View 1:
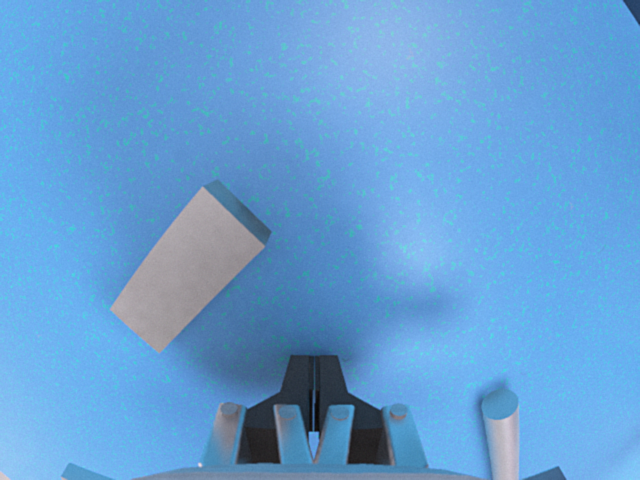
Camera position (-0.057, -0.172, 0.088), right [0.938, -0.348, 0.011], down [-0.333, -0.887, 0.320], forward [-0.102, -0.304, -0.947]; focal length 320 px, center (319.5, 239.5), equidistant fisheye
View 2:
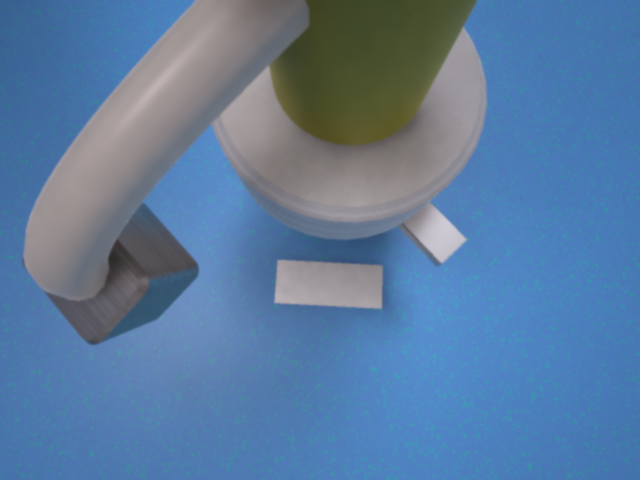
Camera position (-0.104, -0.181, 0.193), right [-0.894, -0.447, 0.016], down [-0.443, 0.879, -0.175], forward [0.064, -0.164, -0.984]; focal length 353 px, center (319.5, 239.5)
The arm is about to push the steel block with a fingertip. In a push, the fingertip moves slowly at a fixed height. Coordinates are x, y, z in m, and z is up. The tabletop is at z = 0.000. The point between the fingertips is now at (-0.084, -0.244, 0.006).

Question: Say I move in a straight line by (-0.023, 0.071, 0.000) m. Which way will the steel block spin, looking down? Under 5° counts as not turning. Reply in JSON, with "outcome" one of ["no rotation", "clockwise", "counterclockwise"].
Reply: {"outcome": "counterclockwise"}

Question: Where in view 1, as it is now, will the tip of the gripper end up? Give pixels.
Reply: (152, 210)
